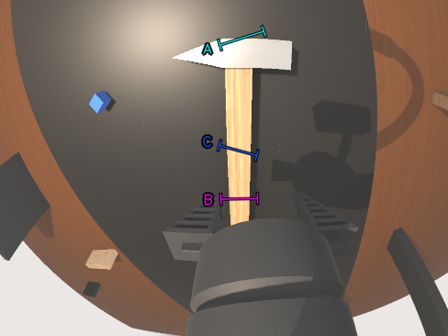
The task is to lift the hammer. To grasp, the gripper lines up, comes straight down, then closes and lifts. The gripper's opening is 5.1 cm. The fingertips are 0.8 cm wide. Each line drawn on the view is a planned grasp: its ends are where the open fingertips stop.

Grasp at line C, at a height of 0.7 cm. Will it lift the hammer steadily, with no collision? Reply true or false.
false
